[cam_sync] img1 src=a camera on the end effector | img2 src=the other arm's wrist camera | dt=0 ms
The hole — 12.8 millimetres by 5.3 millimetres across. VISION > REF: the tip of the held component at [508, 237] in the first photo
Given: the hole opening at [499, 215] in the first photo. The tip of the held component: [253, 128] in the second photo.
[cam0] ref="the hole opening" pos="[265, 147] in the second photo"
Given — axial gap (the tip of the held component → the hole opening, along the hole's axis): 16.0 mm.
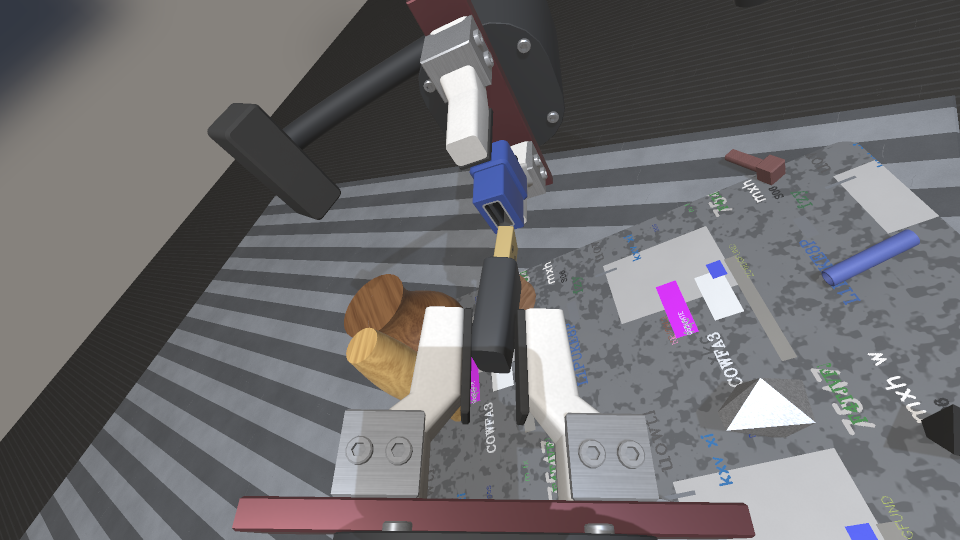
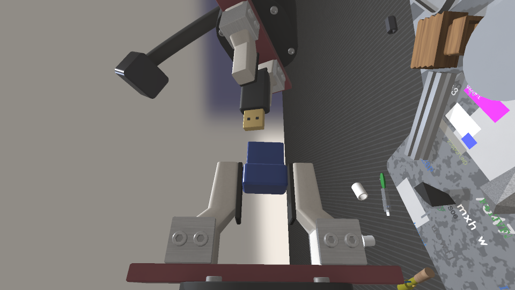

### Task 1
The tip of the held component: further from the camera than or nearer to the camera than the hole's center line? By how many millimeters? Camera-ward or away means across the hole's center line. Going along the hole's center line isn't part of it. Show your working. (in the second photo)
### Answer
The second photo: leading end at [253, 128], hole at [265, 147]
The first photo: leading end at [508, 237], hole at [499, 215]
Let g be the gap along the axis, d the offset away from the second photo's camera, and s the offset to the right in the second photo
s ≈ -7.0 mm
In the second photo it looks 10.6 mm out along the axis: 0.86 g - 0.51 d - 0.02 s = 10.6
In the first photo it looks 2.9 mm across the axis (right is positive): 0.91 d + 0.41 s = 2.9
Solving: g = 15.9 mm, d = 6.3 mm
So: further, 6.3 mm

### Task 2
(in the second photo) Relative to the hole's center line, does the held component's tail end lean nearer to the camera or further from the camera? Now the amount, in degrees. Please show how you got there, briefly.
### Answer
Leading end at [253, 128]
30 mm back along its center line: [255, 87]
If it were straight, that would be at [255, 91]
The difference has a component of 4.5 px nearer to the camera
At about 1.1 px/mm, that's 4.5 / 1.1 = 4.1 mm
Its tail end leans asin(4.1 / 30) = 8° that way, so its leading end points further from the camera
So: nearer, 8 degrees

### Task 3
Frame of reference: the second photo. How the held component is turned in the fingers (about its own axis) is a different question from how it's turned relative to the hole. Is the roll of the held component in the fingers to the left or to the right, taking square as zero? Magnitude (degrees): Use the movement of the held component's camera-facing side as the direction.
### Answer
right, 11 degrees

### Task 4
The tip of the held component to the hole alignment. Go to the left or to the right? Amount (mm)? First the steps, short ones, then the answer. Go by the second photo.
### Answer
Leading end at [253, 128], hole at [265, 147]
Gap along the axis ≈ 16.0 mm
Pushed straight in, it lands at [252, 152]
Its miss has a component of 12.7 px to the left
Scale that way ≈ 1.83 px/mm
Offset = 12.7 / 1.83 = 6.9 mm
So: right, 6.9 mm

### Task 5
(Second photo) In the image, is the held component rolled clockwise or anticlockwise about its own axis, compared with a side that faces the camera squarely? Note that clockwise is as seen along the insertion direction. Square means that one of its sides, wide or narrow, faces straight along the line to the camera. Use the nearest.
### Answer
clockwise

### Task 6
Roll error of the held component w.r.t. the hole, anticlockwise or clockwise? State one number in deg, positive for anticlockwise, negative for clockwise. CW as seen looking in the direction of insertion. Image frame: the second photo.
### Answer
-16
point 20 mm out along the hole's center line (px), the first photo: [498, 265]
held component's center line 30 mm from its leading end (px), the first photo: [495, 331]
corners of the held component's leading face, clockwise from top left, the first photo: [498, 225], [513, 225], [518, 248], [503, 248]
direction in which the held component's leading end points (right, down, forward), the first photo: [0.14, -0.86, 0.48]
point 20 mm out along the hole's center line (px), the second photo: [265, 117]
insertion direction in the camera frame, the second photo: [-0.03, 0.86, -0.51]
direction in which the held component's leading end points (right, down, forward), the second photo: [-0.04, 0.92, -0.39]
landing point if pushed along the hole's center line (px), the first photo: [508, 197]

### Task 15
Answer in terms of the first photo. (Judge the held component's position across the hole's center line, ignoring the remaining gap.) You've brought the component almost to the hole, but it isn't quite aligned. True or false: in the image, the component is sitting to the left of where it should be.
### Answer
False

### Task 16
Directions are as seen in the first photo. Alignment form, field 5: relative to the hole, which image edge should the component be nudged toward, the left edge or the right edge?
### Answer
Left edge

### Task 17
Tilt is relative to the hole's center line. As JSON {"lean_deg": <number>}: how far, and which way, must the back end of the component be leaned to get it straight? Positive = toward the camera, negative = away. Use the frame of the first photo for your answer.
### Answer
{"lean_deg": 4}

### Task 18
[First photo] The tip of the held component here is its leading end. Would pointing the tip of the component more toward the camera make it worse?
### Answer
Yes
